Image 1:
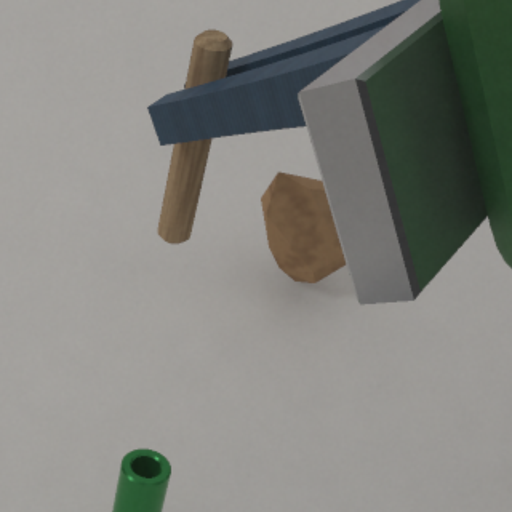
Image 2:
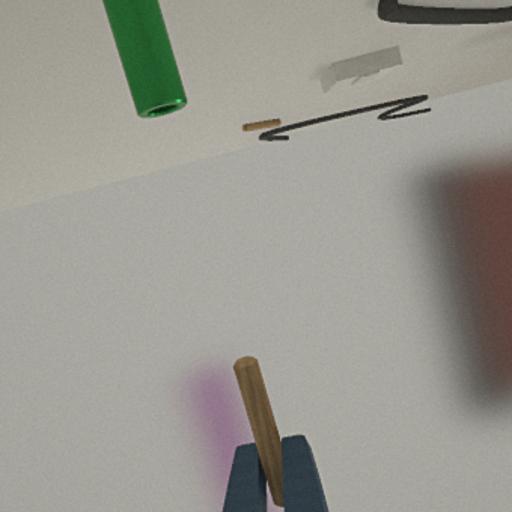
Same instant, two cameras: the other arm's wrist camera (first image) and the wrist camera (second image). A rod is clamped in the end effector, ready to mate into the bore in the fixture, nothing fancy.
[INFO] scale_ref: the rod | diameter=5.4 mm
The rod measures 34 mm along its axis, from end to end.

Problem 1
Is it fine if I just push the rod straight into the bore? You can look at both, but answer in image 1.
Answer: No. Move the rod 3.4 mm right and 1.4 mm toward the camera. Then slide it straight in.
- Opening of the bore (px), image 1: (146, 465)
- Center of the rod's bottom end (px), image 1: (173, 237)
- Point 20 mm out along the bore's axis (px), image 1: (162, 390)
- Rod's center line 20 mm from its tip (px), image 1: (196, 125)
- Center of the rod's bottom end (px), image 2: (244, 358)
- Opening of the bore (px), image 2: (163, 110)
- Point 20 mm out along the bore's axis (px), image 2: (194, 214)
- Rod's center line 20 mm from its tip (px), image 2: (269, 445)
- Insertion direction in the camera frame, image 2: [-0.27, -0.95, -0.15]
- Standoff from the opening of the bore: 51.5 mm
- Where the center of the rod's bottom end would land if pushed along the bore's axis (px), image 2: (170, 112)
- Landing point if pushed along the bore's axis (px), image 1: (130, 457)
